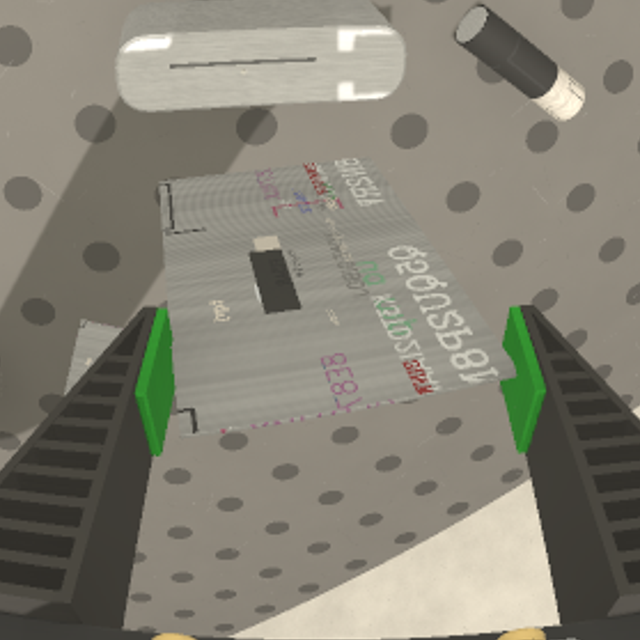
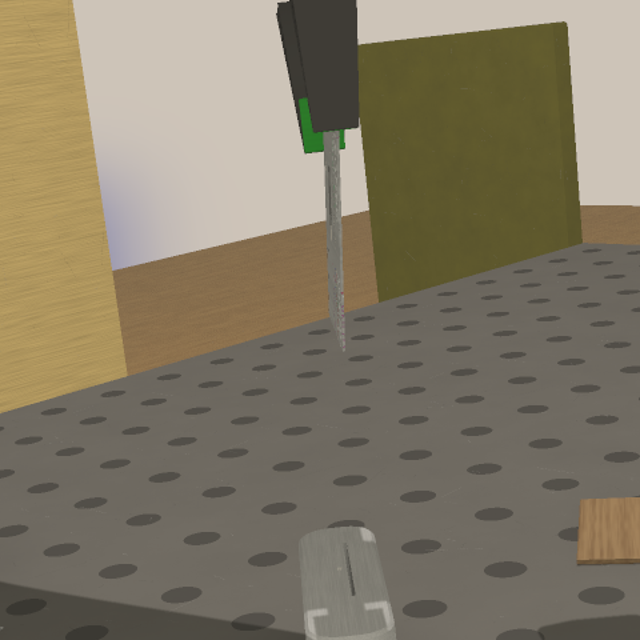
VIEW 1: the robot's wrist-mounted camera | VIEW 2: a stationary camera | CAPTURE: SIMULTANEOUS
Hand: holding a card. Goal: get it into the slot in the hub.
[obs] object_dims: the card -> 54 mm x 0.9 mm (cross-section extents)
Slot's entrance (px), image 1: (243,62)
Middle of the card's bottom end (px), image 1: (266,170)
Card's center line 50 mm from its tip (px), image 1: (308,279)
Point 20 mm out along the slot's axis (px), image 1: (248,83)
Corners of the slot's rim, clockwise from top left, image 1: (171,64), (314,57), (314,61), (171,68)
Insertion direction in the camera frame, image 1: [-0.18, -0.51, 0.84]
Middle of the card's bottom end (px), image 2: (336,332)
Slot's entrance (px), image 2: (348,567)
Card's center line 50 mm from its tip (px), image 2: (332,195)
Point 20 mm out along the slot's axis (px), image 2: (343,517)
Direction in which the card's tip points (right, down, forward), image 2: [0.05, 0.96, 0.27]
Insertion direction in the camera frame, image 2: [0.12, 0.97, 0.23]
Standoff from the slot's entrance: 90 mm
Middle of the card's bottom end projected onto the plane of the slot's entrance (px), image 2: (362,564)
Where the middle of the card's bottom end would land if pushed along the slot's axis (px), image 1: (238,49)
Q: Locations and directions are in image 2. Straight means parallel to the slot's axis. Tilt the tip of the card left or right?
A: Right
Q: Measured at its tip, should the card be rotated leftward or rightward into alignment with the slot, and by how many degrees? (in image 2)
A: Rightward, 4°
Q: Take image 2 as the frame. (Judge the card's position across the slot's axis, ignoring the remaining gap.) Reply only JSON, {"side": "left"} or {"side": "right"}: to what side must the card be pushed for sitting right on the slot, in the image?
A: {"side": "left"}
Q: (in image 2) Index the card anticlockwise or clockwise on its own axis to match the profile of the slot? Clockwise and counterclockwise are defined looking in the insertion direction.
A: Clockwise
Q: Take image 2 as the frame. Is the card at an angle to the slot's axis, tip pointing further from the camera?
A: Yes
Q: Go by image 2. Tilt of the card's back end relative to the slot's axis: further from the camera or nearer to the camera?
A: Nearer
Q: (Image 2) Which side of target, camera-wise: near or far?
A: Far.
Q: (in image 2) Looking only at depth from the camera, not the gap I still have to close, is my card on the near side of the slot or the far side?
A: It's on the far side.
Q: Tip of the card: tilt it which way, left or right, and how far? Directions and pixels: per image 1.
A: 3° to the right
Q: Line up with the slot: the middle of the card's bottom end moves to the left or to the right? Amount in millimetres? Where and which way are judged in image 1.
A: Right, 1 mm
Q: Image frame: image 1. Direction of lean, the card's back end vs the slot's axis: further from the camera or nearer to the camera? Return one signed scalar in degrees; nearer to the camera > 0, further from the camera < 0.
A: 4
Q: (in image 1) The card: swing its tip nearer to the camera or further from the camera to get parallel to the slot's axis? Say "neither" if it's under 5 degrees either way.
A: neither
